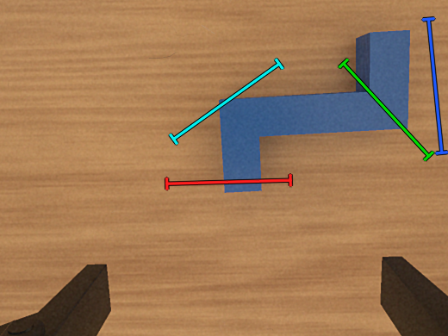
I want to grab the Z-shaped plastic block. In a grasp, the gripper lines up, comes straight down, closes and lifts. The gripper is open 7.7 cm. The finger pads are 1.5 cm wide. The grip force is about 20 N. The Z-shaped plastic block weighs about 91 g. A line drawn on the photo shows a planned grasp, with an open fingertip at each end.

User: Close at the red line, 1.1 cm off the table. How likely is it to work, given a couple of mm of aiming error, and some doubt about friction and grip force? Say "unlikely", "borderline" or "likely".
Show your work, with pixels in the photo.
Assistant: Open fingertips: (166, 183) and (290, 180)
Way in: clear.
The fingers overlap it by 1.6 cm from their tips.
Width at the pads: 2.1 cm
Once gripped, the pads press on it head-on.
Weight: about 91 g
Center of mass: (309, 113), 5.9 cm horizontally from the middle of where it's gripped
The pads can hold that.
Answer: likely
